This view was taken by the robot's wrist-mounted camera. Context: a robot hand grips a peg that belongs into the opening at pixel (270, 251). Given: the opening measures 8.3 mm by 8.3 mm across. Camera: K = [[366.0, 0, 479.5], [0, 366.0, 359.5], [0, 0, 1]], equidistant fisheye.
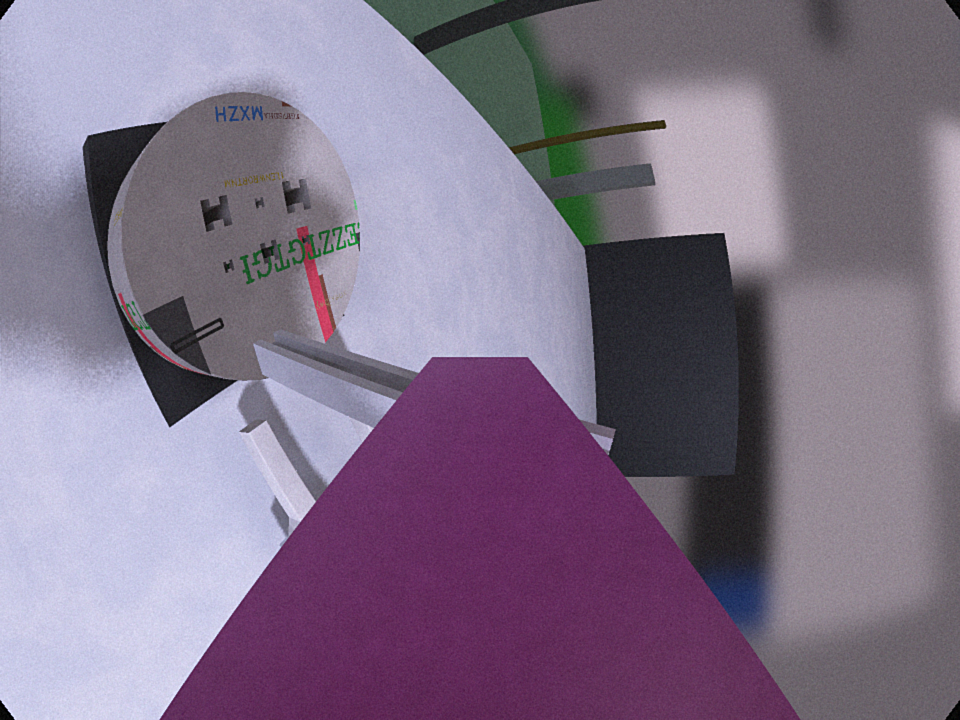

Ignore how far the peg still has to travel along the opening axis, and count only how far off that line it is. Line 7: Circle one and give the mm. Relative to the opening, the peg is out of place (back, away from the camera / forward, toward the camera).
Forward, toward the camera, 41.2 mm
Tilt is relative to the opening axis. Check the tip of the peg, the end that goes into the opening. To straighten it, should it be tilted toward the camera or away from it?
Toward the camera
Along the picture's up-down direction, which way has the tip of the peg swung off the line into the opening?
Upward
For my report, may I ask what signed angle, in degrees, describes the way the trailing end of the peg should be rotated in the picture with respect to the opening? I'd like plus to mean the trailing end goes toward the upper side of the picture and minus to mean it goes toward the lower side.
+9°
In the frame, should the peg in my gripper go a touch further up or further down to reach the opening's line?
up
